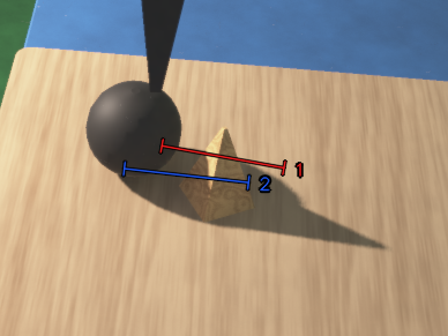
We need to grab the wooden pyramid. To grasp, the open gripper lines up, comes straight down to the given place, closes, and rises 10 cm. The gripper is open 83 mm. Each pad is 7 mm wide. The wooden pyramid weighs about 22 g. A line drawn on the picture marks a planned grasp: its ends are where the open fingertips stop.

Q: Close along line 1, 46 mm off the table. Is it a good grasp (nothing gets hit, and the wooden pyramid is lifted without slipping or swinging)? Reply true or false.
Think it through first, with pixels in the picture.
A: Open fingertips: [161, 145] and [283, 167]
Way in: clear.
The fingers overlap it by 6 mm from their tips.
They meet a corner or a slope.
That's too steep for friction to hold.
Answer: false
